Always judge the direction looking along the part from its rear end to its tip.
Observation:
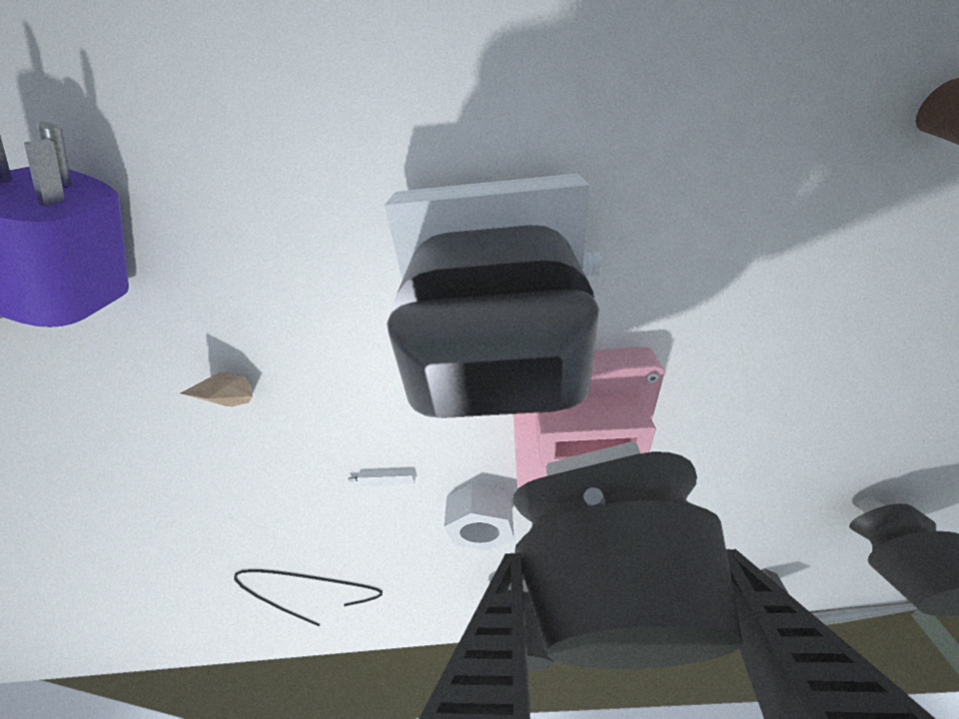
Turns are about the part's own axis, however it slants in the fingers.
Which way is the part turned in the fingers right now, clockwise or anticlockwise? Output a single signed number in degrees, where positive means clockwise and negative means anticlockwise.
-19.9
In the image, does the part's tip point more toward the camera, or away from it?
away
